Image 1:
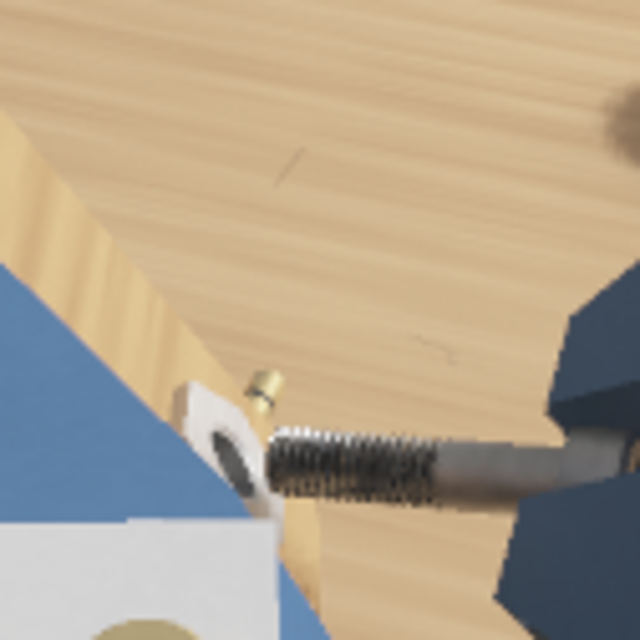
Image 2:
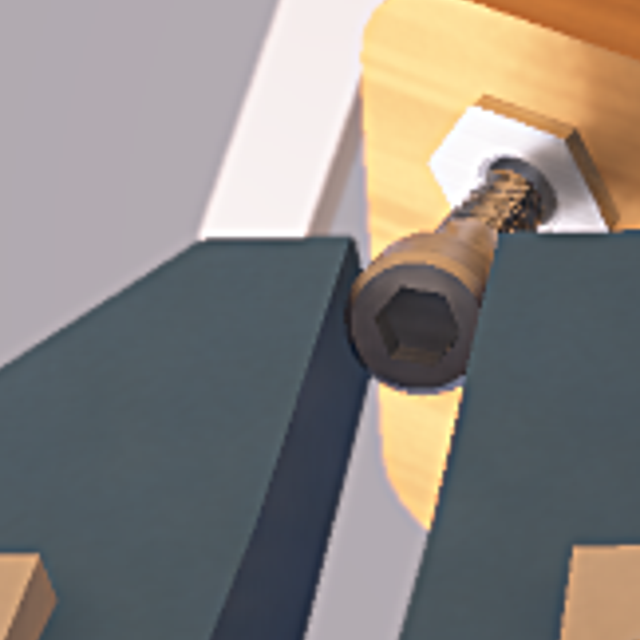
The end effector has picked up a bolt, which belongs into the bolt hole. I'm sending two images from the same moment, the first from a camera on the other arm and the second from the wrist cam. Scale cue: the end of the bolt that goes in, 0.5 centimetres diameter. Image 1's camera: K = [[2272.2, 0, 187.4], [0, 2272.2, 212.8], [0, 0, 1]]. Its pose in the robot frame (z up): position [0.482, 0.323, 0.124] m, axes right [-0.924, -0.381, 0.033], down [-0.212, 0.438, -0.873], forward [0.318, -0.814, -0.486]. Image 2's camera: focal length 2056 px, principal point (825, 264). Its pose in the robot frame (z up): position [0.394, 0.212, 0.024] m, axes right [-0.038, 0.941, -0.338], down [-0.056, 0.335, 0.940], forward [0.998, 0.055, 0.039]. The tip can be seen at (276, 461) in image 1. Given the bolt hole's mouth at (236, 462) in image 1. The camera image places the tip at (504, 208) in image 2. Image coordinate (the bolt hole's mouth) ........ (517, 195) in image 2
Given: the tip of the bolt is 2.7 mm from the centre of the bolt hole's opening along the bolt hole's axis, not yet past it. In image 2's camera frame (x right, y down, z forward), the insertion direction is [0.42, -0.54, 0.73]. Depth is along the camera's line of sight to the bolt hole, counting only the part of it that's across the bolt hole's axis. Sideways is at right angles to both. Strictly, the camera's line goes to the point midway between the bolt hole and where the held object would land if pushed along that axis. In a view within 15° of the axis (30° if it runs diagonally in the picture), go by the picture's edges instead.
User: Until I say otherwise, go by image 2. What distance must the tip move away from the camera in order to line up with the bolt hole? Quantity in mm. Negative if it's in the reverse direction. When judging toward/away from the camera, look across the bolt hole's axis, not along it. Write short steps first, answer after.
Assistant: Image 2: tip at (504, 208), bolt hole at (517, 195)
Image 1: tip at (276, 461), bolt hole at (236, 462)
Let g be the gap along the axis, d the offset away from image 2's camera, and s the offset downward in image 2
s ≈ 0.0 mm
In image 2 it looks 1.1 mm out along the axis: 0.74 g + 0.67 d = 1.1
In image 1 it looks 1.3 mm across the axis (down is positive): -1.0 d - 0.1 s = 1.3
Solving: g = 2.7 mm, d = -1.3 mm
Answer: 1.3
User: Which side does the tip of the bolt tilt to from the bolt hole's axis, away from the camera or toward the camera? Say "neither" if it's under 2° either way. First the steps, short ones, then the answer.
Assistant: If it were straight, the bolt would be seen about 48° from end-on
It's seen about 17° from end-on
Its back end leans 48 - 17 = 31° toward the camera, so its tip points away from the camera
Answer: away
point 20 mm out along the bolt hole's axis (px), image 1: (475, 324)
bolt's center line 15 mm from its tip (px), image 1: (482, 477)
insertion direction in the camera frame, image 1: [-0.80, 0.50, 0.33]
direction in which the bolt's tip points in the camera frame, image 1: [-0.90, -0.03, 0.43]
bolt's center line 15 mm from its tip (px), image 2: (458, 271)
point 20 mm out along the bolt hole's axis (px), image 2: (330, 378)
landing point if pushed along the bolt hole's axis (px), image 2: (527, 185)
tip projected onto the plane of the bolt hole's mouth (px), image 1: (245, 478)
